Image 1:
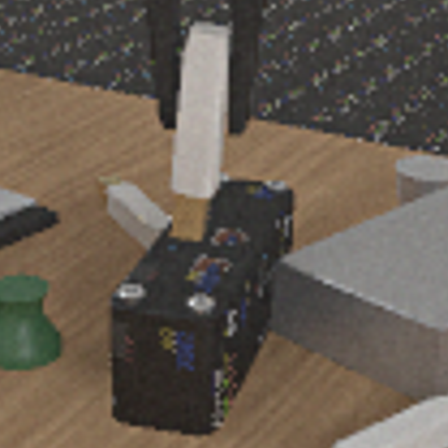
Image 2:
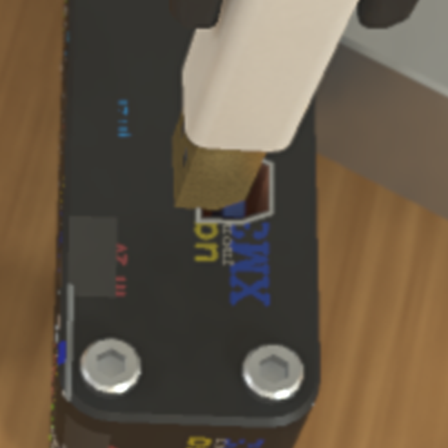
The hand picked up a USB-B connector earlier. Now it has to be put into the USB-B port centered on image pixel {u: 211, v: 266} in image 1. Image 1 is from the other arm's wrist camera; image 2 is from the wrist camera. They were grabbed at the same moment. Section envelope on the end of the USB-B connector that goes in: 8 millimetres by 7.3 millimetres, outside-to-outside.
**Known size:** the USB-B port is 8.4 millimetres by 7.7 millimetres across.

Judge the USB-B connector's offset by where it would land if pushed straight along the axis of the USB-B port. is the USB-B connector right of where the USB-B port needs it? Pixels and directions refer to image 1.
no

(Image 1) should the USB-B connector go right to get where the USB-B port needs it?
yes

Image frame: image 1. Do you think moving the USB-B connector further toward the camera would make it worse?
Yes

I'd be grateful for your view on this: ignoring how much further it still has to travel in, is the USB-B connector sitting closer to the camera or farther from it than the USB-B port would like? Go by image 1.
closer

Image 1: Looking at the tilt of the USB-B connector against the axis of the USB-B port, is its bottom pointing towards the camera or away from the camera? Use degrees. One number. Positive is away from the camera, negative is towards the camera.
1.5

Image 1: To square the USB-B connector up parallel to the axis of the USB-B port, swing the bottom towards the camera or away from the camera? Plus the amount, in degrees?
towards, 1.5°

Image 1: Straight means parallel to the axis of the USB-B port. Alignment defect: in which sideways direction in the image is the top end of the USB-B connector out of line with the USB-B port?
Right

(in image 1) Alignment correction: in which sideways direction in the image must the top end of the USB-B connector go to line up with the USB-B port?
Left
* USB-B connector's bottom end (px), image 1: [189, 233]
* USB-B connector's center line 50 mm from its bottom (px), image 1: [211, 31]
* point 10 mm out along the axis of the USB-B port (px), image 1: [212, 229]
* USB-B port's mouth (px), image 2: [234, 187]
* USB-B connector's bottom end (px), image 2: [207, 176]
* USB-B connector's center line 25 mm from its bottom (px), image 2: [271, 19]
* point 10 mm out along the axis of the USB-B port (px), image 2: [248, 134]
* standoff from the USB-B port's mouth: 10.5 mm
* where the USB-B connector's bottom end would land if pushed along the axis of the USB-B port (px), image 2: [195, 229]
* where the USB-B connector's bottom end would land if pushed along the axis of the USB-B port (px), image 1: [188, 272]
